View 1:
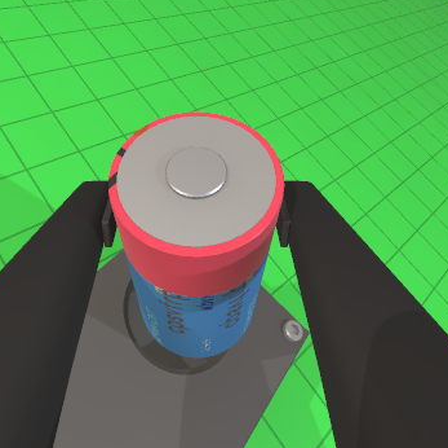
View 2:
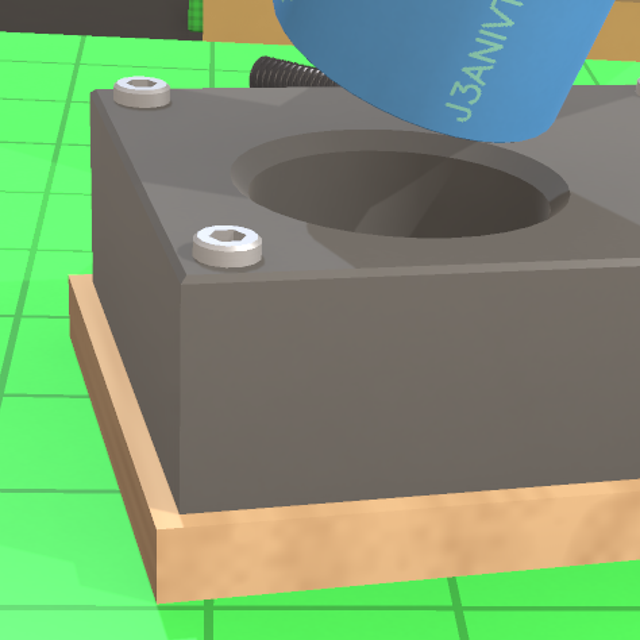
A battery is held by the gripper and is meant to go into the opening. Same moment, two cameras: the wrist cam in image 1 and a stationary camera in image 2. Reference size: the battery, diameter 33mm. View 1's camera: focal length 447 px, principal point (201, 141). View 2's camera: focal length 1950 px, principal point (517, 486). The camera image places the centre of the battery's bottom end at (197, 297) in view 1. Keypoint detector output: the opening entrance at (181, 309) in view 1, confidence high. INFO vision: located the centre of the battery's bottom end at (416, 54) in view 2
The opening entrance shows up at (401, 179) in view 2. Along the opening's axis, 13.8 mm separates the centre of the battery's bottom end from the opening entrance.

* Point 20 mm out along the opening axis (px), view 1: (205, 284)
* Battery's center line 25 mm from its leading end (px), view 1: (197, 259)
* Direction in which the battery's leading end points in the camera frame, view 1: [0.00, 0.64, 0.76]
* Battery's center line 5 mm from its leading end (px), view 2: (434, 14)
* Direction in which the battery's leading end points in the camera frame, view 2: [-0.40, 0.72, 0.56]
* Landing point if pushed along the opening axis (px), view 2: (409, 177)
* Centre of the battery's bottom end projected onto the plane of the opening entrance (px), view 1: (181, 314)
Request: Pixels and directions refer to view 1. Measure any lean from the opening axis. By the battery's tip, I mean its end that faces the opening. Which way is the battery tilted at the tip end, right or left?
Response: Right
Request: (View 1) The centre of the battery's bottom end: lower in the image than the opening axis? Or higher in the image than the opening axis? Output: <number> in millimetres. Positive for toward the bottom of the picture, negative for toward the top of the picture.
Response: 1.4
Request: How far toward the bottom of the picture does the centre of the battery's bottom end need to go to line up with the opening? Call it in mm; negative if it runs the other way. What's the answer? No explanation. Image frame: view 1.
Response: -1.4
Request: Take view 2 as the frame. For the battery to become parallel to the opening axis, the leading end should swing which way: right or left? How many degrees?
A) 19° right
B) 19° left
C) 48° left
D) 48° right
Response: A
